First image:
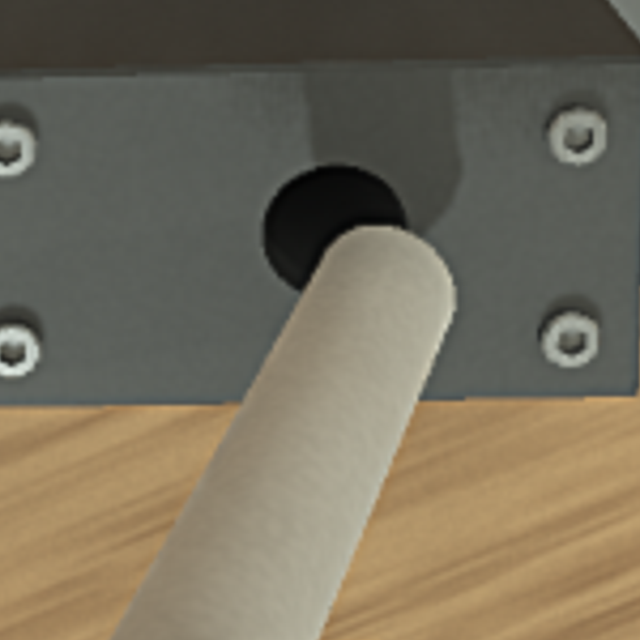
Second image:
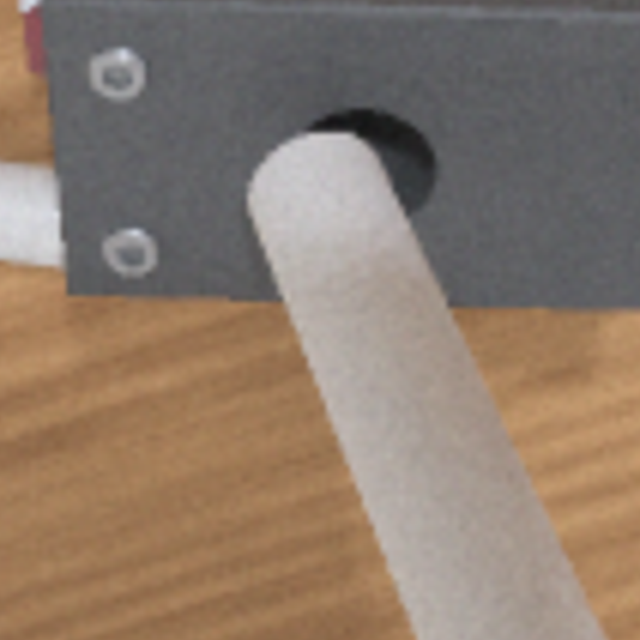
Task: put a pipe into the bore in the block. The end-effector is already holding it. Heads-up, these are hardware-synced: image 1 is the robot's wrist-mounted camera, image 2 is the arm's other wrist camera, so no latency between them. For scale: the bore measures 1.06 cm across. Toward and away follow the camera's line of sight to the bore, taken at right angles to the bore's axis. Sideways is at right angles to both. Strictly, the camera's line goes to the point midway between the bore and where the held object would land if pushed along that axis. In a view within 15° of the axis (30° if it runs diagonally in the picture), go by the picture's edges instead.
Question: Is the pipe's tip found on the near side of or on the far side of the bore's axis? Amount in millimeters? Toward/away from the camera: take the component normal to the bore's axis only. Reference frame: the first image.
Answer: far side, 2.9 mm

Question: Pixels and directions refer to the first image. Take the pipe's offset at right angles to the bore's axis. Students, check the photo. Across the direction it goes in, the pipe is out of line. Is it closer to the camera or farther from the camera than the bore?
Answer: Farther

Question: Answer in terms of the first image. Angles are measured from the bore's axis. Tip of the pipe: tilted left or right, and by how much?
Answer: Right by 20.4°

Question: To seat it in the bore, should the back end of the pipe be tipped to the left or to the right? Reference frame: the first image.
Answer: right
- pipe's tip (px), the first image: (386, 288)
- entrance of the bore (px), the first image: (334, 232)
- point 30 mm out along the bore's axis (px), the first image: (411, 454)
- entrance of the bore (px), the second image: (364, 168)
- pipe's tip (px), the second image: (315, 188)
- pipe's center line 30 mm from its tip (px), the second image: (446, 490)
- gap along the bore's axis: 4.9 mm
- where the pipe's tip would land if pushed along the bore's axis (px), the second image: (323, 144)
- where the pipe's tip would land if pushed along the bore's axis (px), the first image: (374, 257)
